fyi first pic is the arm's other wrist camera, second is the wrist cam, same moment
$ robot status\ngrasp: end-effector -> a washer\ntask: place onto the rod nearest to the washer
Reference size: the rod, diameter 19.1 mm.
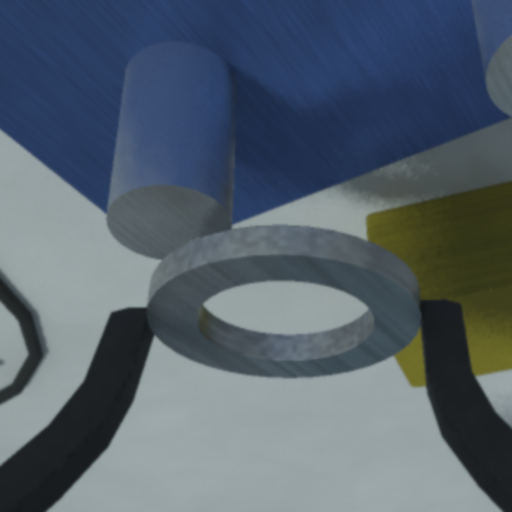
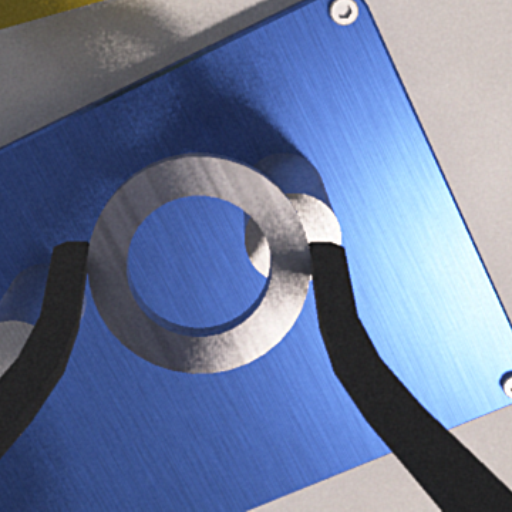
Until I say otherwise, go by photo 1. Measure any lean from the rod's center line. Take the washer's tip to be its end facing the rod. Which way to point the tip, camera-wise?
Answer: Away from the camera.

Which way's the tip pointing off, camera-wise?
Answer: Toward the camera.
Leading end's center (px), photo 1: (287, 296)
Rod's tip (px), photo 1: (170, 225)
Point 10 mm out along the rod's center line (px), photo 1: (165, 277)
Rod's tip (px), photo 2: (292, 239)
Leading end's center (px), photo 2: (199, 259)
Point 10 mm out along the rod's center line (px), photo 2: (296, 257)
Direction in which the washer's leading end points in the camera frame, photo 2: [0.00, -0.13, 0.99]
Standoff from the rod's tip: 14.0 mm
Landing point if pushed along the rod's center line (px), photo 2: (201, 233)
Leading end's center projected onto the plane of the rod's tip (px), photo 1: (286, 222)

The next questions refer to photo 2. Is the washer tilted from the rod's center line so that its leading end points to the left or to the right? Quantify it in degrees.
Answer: Left, 2°

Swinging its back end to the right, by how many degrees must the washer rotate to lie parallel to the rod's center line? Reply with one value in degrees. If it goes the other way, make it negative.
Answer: -2
